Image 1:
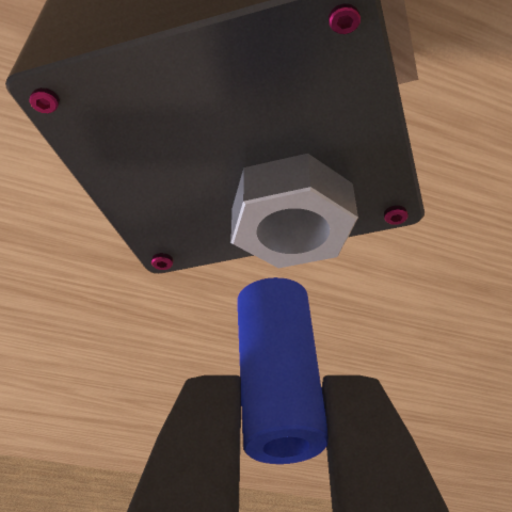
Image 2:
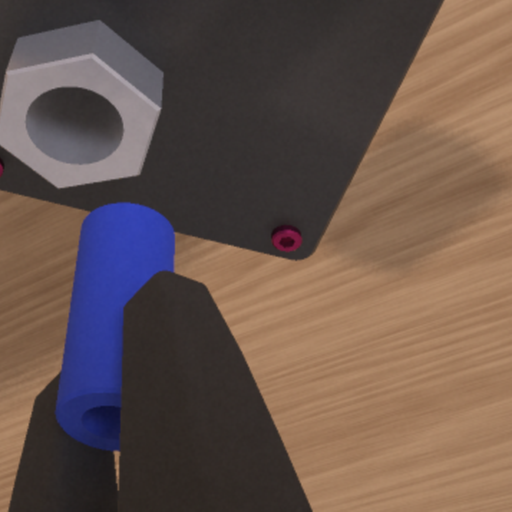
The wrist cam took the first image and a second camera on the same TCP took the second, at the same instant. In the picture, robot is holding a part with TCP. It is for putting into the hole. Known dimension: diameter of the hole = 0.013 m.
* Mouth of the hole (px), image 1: (293, 232)
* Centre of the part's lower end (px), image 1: (272, 299)
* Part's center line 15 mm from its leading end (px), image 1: (281, 399)
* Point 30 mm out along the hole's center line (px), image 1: (302, 403)
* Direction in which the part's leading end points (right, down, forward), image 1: [-0.06, -0.64, 0.77]
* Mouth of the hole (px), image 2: (74, 126)
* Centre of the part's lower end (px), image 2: (127, 235)
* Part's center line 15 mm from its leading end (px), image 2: (117, 361)
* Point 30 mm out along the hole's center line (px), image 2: (34, 319)
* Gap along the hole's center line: 17.9 mm
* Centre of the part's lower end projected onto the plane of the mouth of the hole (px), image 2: (137, 131)
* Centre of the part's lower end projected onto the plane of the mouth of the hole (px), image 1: (270, 205)
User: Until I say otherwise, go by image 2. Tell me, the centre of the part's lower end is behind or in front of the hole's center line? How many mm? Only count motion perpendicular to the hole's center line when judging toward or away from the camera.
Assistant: 0.9 mm in front
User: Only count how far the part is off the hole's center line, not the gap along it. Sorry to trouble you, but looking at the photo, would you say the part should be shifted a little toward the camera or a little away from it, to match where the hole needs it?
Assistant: away
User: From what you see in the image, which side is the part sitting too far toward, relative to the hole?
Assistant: The right
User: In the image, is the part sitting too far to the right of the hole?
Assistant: Yes
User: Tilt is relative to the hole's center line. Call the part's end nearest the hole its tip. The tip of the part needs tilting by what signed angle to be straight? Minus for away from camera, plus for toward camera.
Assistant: -4°
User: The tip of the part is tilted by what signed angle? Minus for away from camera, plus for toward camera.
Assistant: +4°
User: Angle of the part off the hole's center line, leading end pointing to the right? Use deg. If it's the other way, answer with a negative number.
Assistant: -1
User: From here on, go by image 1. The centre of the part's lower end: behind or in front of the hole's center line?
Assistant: In front
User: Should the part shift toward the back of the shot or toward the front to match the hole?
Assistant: Toward the back
